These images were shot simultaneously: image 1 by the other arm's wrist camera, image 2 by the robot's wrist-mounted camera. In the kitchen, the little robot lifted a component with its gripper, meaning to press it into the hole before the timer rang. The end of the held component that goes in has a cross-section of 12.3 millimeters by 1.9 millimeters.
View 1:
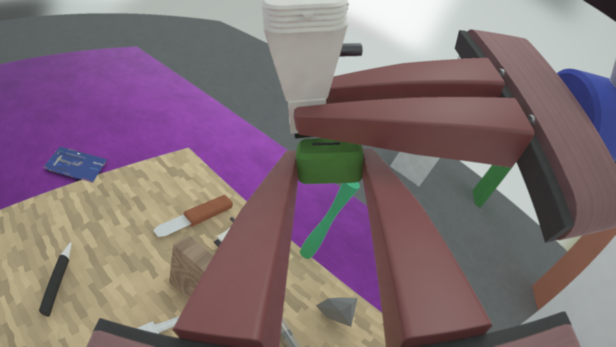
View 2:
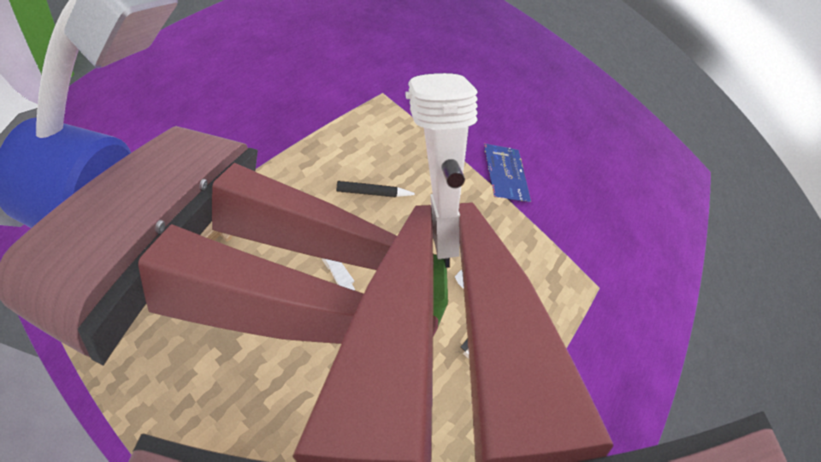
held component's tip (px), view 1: (307, 136)
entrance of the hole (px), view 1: (326, 143)
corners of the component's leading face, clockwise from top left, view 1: (295, 136), (318, 133), (319, 136), (295, 138)
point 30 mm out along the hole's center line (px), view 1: (323, 83)
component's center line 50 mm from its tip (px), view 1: (305, 44)
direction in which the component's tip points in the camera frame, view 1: [0.01, 0.58, 0.81]
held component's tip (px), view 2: (445, 258)
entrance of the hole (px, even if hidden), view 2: (429, 271)
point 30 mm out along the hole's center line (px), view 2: (453, 204)
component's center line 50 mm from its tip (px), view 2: (442, 141)
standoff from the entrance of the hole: 1.1 mm
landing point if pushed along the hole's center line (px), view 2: (444, 260)
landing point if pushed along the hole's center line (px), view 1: (307, 138)
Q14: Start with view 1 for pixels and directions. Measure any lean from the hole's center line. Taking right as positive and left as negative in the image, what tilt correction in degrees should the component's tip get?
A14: 3°
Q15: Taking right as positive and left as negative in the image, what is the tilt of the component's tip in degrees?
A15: -3°
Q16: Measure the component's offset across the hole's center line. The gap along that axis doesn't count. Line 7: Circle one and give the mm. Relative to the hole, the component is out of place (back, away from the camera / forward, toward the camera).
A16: Back, away from the camera, 6.5 mm
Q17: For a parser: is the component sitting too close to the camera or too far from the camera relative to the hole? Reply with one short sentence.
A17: It is too far from the camera.
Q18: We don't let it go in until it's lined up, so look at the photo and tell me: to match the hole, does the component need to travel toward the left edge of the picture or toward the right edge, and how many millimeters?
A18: Toward the right edge, 9.1 mm
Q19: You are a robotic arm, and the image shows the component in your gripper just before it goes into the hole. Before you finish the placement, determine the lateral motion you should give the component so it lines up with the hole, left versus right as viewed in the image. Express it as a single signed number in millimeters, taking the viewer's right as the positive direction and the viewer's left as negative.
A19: +9.1 mm
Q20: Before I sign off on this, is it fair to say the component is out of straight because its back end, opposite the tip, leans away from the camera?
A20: No
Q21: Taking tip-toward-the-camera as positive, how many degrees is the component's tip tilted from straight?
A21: -17 degrees
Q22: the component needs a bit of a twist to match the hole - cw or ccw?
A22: cw
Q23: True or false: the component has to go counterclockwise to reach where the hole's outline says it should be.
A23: False.
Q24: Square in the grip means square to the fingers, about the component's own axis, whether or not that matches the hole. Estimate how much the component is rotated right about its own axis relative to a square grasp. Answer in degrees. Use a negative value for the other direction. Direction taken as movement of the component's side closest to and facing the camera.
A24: 8
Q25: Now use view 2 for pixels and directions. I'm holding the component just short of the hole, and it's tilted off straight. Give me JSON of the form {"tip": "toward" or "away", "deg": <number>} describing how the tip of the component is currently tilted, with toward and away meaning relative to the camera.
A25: {"tip": "away", "deg": 8}
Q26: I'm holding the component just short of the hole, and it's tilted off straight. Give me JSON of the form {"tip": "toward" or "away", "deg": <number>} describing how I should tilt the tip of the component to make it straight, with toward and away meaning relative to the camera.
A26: {"tip": "toward", "deg": 8}
